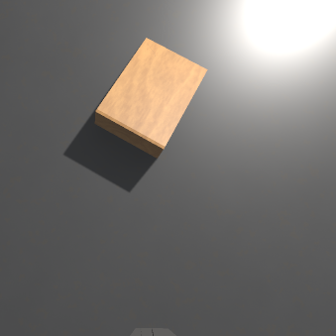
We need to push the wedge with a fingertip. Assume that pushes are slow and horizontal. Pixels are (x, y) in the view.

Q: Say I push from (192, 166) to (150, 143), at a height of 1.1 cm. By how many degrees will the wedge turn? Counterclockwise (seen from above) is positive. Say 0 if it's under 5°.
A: -14

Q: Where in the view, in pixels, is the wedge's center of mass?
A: (146, 104)

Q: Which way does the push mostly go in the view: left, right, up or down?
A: left
